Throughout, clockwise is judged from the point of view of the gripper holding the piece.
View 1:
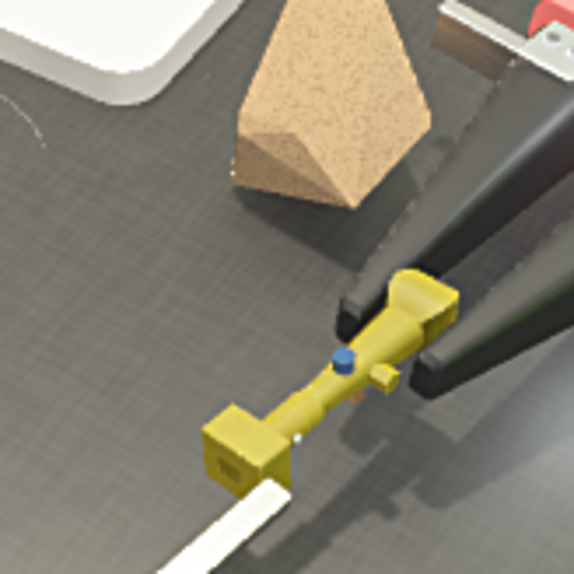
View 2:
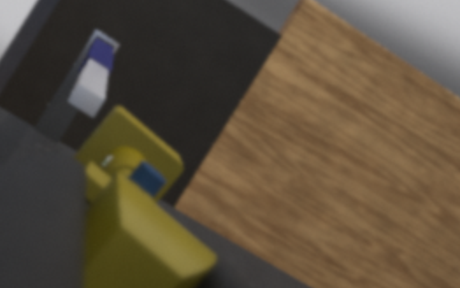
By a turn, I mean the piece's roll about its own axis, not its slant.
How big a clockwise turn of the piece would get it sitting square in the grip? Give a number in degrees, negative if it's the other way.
-8
